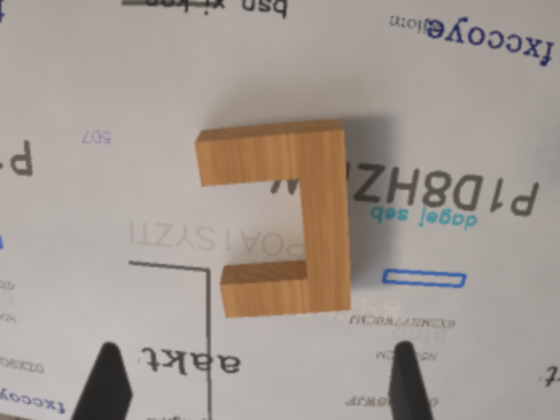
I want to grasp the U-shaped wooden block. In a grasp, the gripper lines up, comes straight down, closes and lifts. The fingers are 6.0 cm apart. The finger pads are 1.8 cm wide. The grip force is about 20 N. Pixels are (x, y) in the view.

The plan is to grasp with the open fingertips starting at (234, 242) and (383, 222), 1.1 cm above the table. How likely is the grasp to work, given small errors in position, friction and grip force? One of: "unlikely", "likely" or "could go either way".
likely
